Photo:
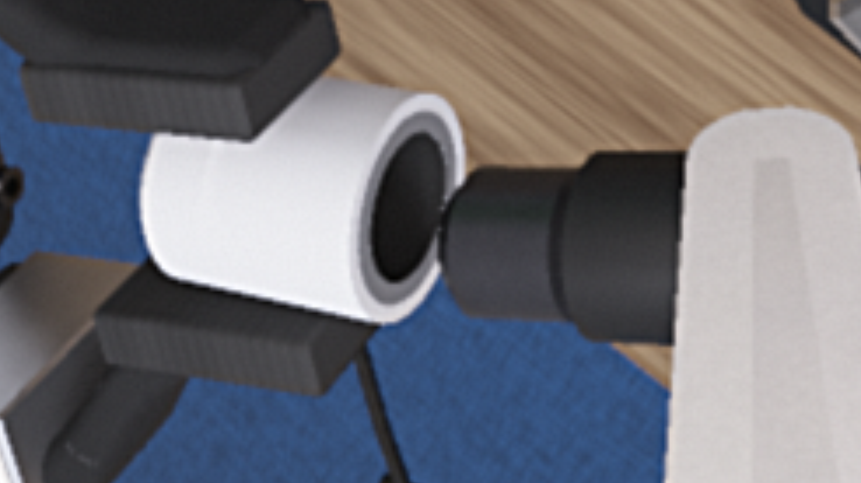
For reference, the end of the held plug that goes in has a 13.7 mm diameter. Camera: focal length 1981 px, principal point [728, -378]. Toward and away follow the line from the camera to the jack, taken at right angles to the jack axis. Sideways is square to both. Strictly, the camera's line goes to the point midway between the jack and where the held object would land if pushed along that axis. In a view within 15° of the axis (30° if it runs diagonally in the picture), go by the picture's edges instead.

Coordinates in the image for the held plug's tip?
[461, 240]
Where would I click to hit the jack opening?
[409, 206]
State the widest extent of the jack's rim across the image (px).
155 px
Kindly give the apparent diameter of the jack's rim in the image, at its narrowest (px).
70 px
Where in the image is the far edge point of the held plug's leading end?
[483, 244]
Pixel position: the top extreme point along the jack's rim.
[426, 132]
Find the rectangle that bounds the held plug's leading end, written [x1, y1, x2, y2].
[437, 187, 484, 294]
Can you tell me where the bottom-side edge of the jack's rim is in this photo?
[391, 283]
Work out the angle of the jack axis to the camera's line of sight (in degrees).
62 degrees
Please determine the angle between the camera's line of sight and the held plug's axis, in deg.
63 degrees
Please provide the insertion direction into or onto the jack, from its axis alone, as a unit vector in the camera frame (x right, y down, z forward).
[-0.93, -0.06, 0.37]
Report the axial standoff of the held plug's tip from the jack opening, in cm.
0.8 cm
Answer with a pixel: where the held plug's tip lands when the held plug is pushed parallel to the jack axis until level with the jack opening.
[385, 225]
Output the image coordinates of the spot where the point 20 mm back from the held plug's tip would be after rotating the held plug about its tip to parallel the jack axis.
[658, 280]
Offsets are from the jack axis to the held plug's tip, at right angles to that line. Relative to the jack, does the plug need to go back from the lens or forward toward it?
Back from the lens, 4 mm.
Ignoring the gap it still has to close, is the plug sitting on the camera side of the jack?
Yes
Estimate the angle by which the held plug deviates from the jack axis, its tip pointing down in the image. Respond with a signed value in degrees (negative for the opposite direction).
8
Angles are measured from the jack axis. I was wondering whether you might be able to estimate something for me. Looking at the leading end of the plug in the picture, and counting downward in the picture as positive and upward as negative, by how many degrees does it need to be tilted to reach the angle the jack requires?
-8°
